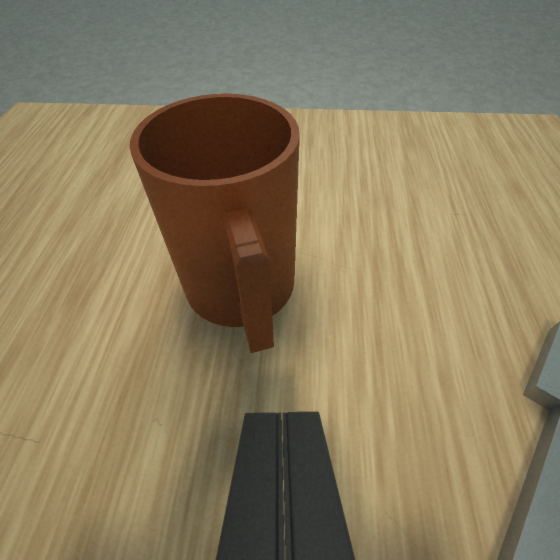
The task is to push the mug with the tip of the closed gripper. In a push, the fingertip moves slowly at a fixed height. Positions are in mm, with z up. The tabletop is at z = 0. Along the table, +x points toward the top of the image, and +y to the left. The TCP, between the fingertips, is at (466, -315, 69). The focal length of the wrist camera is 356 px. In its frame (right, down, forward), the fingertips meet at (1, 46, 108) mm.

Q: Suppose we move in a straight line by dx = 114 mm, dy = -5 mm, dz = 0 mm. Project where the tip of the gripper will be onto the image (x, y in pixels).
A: (291, 190)

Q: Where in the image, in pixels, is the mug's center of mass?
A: (233, 237)

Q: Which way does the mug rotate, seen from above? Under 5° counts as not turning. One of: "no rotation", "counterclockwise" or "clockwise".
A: counterclockwise
